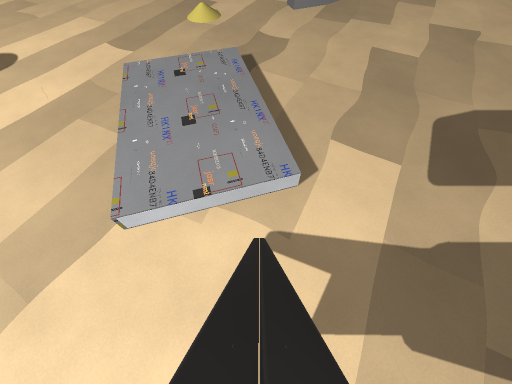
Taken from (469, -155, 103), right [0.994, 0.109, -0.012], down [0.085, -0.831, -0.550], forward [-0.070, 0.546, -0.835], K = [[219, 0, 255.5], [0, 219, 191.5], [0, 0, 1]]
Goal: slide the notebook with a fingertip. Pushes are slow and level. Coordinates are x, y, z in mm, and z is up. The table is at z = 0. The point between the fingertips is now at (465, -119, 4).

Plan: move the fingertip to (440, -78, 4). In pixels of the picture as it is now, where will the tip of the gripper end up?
(222, 170)

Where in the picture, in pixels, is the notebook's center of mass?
(195, 113)

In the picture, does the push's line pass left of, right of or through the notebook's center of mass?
Through it

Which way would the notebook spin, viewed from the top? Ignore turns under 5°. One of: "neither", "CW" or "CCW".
neither

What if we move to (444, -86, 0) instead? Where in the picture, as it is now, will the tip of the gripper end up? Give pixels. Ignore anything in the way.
(227, 186)

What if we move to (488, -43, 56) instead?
(326, 46)

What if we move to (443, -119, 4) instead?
(212, 237)

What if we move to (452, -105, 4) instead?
(235, 212)
